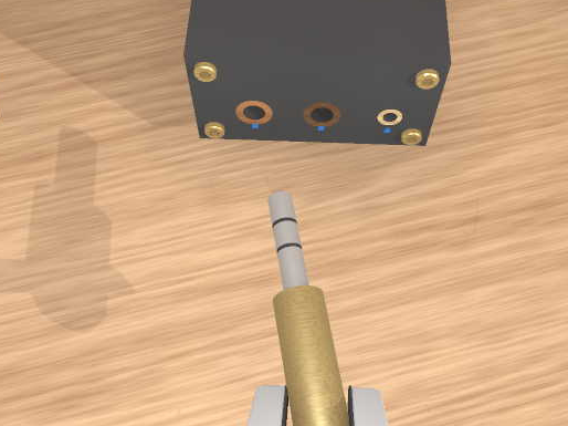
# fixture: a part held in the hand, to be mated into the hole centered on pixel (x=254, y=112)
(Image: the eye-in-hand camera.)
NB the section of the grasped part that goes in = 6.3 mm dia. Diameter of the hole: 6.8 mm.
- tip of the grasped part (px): (279, 195)
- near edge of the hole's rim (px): (254, 105)
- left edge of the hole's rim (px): (243, 111)
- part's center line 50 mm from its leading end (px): (312, 376)
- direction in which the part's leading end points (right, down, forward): [-0.16, -0.86, 0.48]
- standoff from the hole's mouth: 38 mm
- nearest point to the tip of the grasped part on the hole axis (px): (245, 220)
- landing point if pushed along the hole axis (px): (285, 82)
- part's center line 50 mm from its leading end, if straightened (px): (269, 382)

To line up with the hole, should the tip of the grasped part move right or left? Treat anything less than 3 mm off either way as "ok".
left

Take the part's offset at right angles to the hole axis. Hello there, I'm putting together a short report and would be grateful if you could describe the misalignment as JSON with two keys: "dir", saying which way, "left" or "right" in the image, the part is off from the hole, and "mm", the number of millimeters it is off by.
{"dir": "right", "mm": 9}

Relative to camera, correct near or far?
Far

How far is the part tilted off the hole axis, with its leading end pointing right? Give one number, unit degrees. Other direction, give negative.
-11.1

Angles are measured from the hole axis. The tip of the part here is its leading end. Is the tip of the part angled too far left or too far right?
Too far left

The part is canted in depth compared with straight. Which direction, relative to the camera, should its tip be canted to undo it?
Toward the camera

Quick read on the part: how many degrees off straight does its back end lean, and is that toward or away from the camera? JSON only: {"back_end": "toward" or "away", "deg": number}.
{"back_end": "toward", "deg": 3.7}
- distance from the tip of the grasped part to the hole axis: 17 mm
